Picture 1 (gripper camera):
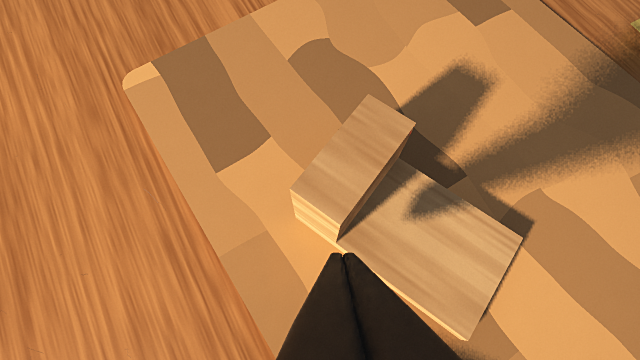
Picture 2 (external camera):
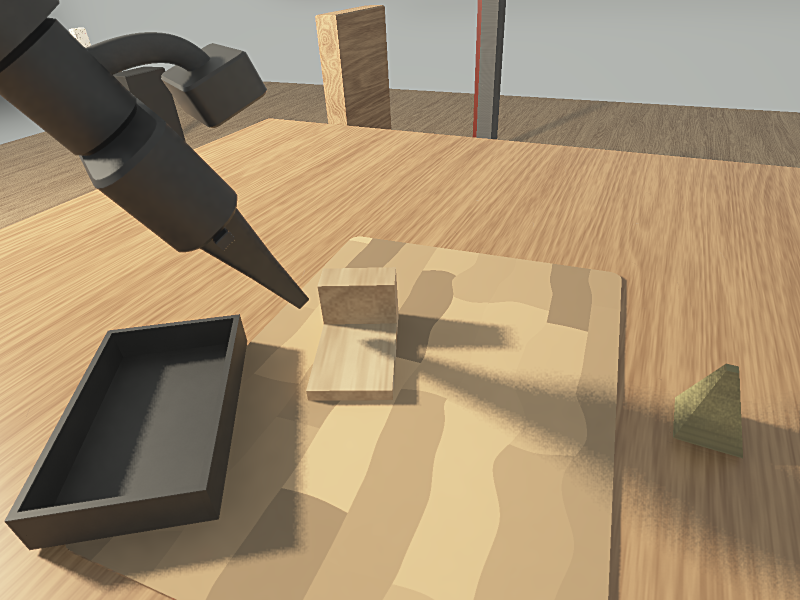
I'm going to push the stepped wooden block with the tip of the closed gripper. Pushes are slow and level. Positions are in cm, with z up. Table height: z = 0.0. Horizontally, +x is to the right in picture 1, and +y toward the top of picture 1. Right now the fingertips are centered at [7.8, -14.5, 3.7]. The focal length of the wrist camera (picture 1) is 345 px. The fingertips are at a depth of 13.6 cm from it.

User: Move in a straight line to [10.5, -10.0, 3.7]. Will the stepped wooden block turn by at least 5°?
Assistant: No.
